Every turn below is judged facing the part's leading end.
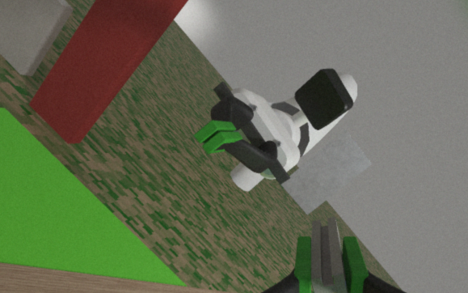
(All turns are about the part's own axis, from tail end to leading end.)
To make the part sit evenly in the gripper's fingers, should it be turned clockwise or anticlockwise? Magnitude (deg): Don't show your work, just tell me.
Anticlockwise, 13 degrees
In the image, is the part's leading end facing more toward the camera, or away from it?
Away
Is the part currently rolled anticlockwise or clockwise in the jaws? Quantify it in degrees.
Clockwise, 13 degrees
